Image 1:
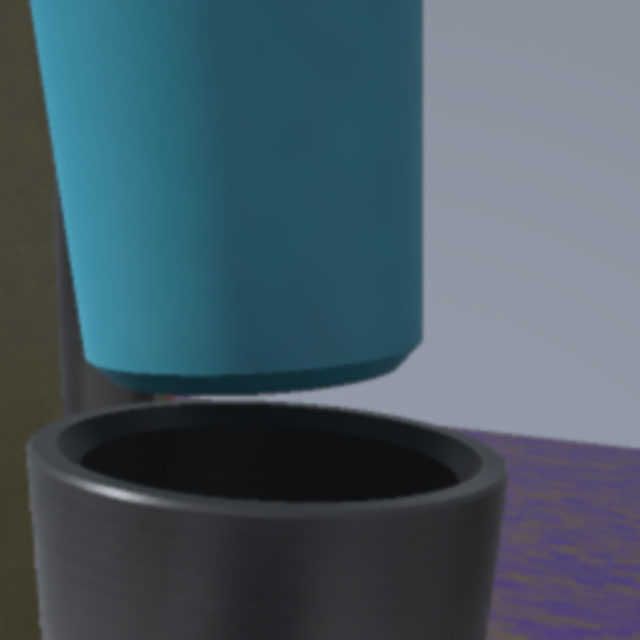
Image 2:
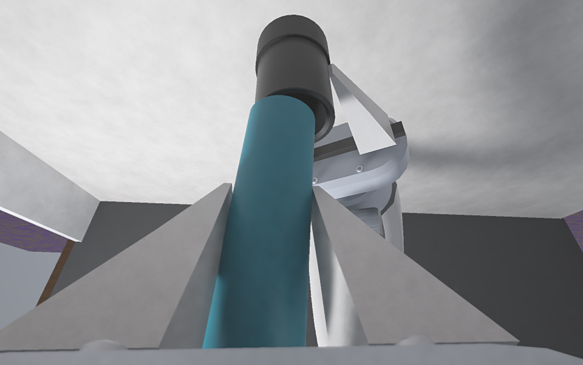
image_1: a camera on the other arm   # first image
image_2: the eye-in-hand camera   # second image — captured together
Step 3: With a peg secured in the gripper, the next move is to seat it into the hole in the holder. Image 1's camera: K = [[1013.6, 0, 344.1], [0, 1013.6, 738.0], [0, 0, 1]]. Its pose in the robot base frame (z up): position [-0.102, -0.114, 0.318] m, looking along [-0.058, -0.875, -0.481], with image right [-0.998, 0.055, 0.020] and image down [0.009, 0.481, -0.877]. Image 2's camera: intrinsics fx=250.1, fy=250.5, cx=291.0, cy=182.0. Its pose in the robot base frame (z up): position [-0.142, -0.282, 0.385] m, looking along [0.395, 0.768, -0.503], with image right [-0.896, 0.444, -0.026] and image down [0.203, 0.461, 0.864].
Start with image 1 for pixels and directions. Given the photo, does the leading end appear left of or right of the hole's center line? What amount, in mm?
left, 1.5 mm
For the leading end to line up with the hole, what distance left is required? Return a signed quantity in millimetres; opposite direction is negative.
-1.5
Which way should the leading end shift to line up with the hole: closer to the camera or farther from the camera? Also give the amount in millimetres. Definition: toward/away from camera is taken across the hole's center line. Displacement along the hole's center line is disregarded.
closer, 9.1 mm
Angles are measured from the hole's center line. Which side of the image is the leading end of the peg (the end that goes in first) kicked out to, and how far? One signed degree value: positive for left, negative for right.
-6°
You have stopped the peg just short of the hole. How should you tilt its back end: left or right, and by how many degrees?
Right, 6°
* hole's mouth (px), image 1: [272, 444]
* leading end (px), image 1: [257, 368]
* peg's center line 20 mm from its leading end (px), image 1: [237, 105]
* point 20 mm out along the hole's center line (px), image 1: [280, 171]
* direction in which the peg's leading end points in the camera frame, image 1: [0.04, 0.87, 0.49]
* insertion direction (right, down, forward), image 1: [-0.06, 0.88, 0.48]
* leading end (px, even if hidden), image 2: [282, 117]
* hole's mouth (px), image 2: [294, 122]
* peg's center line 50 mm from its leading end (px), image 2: [269, 222]
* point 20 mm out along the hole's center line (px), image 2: [295, 154]
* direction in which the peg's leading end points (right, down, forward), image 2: [0.08, -0.88, 0.48]
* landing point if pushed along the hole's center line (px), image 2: [282, 110]
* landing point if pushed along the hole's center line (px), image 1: [256, 421]
